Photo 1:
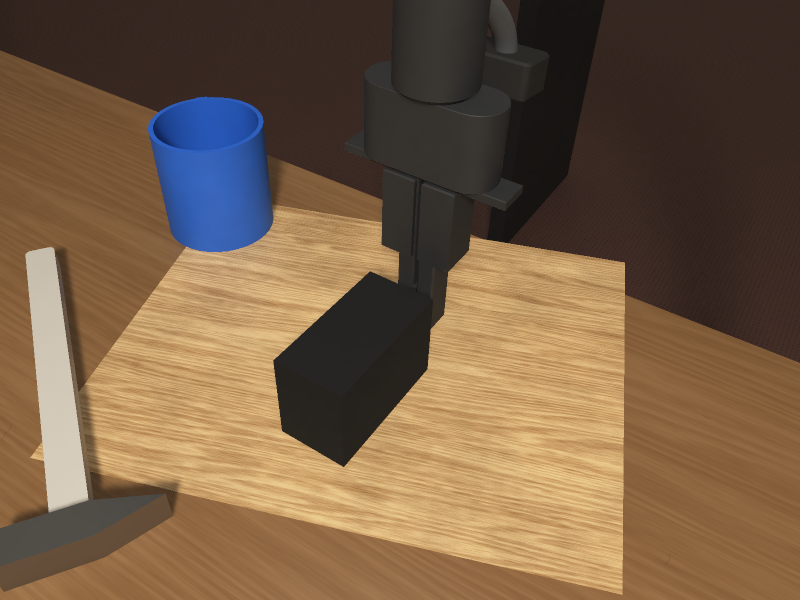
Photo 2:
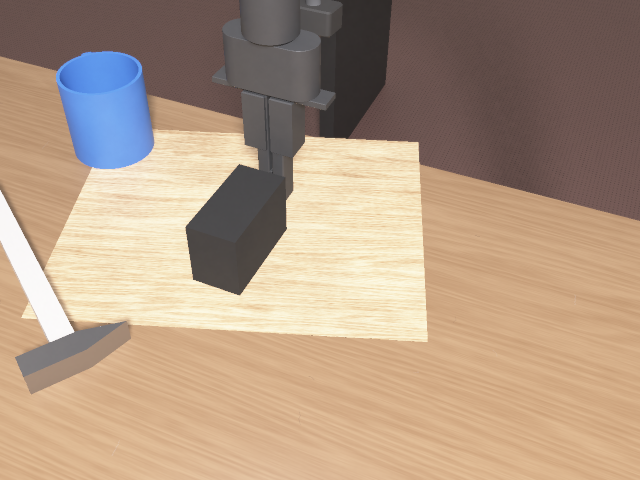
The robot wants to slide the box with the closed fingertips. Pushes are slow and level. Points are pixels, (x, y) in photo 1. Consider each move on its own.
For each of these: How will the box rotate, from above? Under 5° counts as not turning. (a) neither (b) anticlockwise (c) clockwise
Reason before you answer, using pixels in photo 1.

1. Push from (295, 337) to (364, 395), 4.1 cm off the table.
Center of mass: (357, 365)
Looking along the push, its line passes 1.9 cm right of the center of mass.
Pushing on the right turns it counterclockwise.
Answer: b

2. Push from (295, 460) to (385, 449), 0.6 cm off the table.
Center of mass: (357, 365)
Looking along the push, its line passes 4.6 cm right of the center of mass.
Pushing on the right turns it counterclockwise.
Answer: b

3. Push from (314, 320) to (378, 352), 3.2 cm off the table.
Center of mass: (357, 365)
Looking along the push, its line passes 1.6 cm left of the center of mass.
Pushing on the left turns it clockwise.
Answer: c
